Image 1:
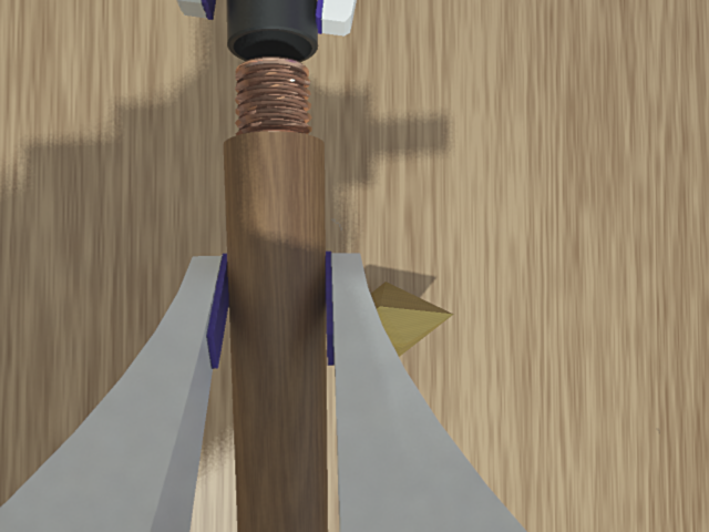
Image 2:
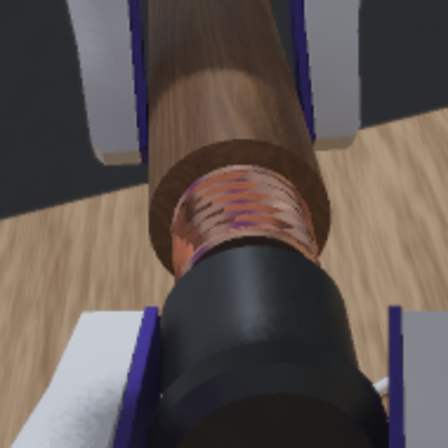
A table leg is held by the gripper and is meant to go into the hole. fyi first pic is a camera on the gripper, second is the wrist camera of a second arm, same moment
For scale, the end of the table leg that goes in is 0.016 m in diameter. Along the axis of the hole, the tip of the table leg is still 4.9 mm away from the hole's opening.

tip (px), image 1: [272, 70]
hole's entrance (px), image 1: [272, 48]
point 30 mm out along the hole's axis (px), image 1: [274, 187]
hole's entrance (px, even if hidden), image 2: [253, 323]
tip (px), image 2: [251, 295]
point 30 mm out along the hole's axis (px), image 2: [235, 182]
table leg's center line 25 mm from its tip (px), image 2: [235, 185]
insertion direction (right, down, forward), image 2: [0.16, 0.54, -0.83]
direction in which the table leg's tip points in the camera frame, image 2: [0.16, 0.52, -0.84]
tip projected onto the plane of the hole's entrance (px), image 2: [254, 321]
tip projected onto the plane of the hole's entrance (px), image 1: [272, 48]
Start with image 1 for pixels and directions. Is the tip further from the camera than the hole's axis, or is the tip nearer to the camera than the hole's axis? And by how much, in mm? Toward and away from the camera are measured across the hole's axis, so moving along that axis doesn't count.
0 mm
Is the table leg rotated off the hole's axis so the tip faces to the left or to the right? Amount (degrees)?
1° left
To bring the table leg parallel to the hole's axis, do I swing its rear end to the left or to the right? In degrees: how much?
1° left
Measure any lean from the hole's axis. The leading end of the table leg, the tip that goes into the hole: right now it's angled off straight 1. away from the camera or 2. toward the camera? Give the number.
2
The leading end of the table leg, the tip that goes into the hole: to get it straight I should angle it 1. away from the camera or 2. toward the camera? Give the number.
1
